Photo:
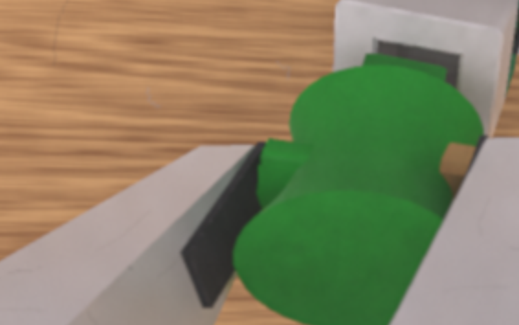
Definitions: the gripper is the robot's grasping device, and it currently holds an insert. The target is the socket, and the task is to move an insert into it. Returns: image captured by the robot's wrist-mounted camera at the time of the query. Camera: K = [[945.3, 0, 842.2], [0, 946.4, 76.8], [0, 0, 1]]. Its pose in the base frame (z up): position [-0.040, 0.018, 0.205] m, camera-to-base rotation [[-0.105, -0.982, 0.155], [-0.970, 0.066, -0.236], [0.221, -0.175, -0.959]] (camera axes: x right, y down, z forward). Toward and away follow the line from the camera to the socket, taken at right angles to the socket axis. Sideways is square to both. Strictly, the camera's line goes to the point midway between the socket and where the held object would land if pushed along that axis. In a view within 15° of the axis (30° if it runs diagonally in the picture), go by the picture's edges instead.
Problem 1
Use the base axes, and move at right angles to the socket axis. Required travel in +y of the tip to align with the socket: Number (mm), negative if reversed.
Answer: -1.3

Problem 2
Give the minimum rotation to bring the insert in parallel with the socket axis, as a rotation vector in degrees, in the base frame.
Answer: [-5, 2, -5]

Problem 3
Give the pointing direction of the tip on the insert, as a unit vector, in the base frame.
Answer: [0.67, 0.01, -0.74]

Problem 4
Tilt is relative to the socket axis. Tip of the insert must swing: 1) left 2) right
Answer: 2

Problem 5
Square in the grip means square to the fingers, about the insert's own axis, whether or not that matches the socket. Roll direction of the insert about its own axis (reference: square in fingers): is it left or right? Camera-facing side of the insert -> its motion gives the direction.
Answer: Right

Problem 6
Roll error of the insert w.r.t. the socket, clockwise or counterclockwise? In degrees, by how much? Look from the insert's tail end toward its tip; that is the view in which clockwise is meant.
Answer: 6° clockwise

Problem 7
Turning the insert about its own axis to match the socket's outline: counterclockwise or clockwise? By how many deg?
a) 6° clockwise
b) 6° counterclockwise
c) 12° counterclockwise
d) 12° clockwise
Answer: b
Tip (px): [402, 82]
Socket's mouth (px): [415, 81]
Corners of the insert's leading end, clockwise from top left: [376, 53], [438, 65], [427, 111], [366, 100]
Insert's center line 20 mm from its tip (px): [380, 170]
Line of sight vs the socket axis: 35°
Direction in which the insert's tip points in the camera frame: [-0.24, -0.53, 0.81]
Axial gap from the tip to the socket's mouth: 1.3 mm
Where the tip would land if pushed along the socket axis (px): [404, 78]
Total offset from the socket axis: 1.5 mm
